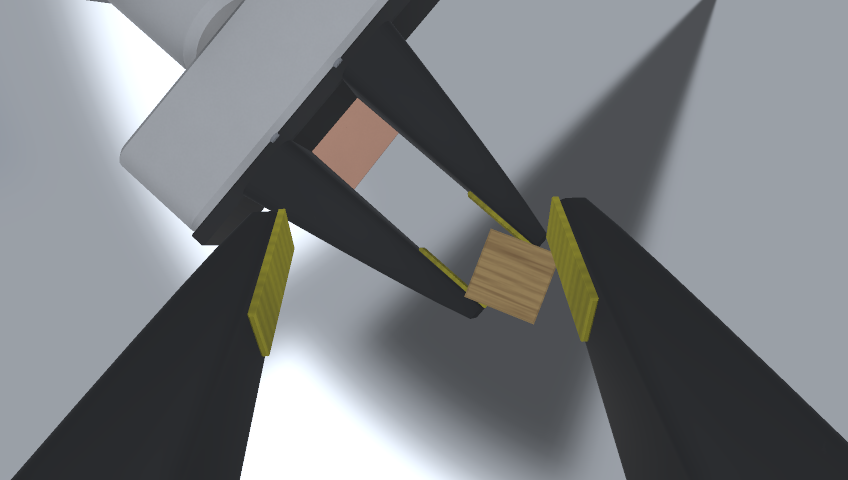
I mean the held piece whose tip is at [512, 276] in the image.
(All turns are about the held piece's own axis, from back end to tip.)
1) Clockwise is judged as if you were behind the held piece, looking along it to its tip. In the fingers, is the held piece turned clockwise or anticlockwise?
clockwise

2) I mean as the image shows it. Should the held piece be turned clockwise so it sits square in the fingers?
yes

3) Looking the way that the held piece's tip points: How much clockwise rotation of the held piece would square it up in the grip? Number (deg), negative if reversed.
-20

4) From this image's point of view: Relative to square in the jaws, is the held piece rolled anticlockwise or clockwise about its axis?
anticlockwise
